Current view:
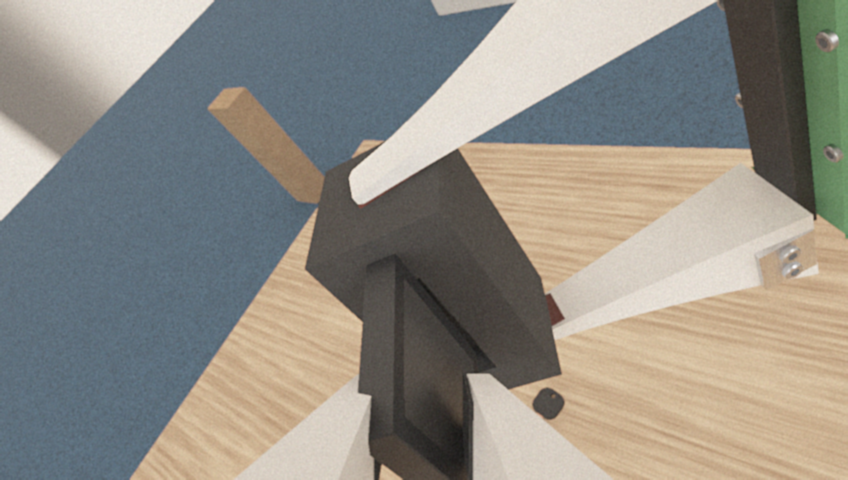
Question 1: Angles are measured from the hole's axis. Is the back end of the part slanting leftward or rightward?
It slants rightward.

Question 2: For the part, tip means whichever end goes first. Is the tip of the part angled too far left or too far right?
Too far left

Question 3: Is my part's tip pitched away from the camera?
Yes.

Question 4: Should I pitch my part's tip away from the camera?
No.

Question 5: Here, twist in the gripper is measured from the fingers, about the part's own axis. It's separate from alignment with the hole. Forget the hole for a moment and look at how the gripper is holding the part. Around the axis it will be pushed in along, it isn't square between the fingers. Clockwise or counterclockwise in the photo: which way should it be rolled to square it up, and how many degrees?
clockwise, 28 degrees

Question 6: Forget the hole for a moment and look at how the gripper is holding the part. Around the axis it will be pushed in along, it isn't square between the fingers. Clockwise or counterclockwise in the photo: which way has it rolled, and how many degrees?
counterclockwise, 28 degrees

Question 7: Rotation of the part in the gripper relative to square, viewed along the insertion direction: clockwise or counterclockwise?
Counterclockwise

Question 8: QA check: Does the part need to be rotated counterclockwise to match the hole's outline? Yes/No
Yes

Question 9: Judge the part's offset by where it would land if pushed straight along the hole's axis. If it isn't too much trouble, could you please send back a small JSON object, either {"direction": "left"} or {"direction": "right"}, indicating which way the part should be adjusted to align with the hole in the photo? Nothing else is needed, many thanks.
{"direction": "right"}

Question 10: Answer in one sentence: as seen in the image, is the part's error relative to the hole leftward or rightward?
Its error is leftward.

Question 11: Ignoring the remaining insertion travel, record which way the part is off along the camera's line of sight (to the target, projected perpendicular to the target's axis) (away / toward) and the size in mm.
Toward, 11 mm

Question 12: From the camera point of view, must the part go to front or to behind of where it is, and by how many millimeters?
To behind, 11 mm
